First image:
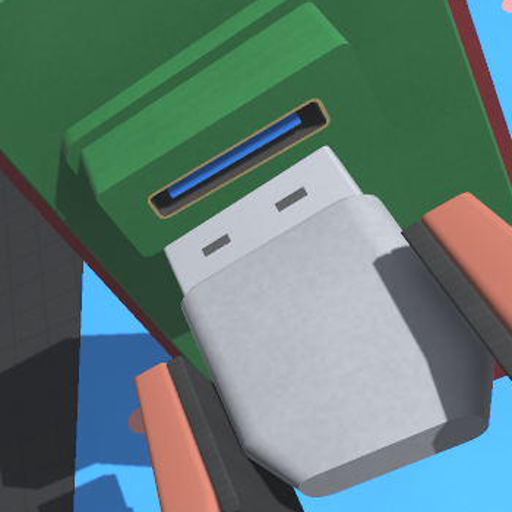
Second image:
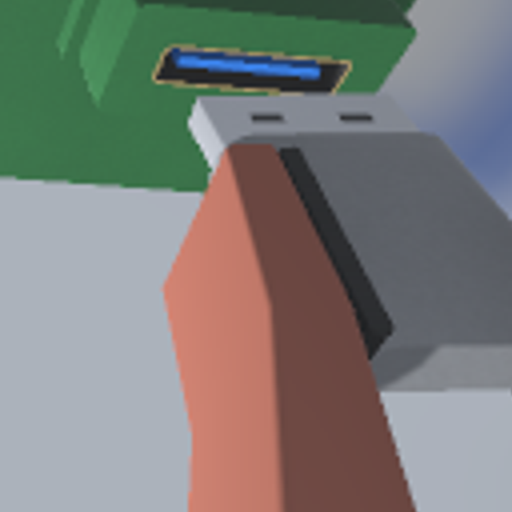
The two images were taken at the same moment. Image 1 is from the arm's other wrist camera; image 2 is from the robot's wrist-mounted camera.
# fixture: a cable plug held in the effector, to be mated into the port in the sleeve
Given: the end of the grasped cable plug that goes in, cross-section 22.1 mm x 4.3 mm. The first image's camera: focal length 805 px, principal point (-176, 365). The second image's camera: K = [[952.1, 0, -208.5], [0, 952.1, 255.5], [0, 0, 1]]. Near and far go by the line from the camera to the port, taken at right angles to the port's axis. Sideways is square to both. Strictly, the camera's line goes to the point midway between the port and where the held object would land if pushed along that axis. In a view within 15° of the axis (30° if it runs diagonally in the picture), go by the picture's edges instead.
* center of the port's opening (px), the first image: (234, 162)
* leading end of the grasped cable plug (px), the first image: (246, 206)
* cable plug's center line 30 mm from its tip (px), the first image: (351, 392)
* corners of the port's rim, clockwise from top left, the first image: (148, 198), (315, 99), (328, 123), (163, 218)
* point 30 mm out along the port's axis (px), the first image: (328, 321)
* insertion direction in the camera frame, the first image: [-0.01, -0.75, 0.66]
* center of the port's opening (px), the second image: (251, 72)
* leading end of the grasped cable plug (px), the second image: (287, 109)
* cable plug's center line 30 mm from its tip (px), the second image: (415, 298)
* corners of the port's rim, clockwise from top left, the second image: (168, 47), (350, 63), (330, 95), (153, 80)
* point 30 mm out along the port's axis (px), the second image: (350, 255)
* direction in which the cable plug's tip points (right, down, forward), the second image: [-0.01, -0.69, 0.72]
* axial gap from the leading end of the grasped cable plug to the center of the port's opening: 7.7 mm
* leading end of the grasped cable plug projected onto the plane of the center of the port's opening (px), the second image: (264, 68)
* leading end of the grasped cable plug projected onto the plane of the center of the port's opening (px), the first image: (226, 171)
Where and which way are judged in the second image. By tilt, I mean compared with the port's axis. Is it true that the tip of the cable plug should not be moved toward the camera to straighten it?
No
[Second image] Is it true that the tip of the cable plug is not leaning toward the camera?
Yes
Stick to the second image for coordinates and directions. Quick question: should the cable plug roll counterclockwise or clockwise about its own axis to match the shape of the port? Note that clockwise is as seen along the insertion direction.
clockwise
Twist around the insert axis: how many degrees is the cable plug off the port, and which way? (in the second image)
6°, counterclockwise
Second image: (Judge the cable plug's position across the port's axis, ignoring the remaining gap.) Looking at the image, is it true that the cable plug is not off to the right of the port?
No
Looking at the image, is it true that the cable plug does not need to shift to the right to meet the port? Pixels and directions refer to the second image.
Yes
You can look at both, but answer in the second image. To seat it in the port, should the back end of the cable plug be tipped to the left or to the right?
left
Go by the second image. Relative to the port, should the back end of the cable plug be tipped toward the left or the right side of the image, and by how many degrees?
Toward the left side, 3 degrees
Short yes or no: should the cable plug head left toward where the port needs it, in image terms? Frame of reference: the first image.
No
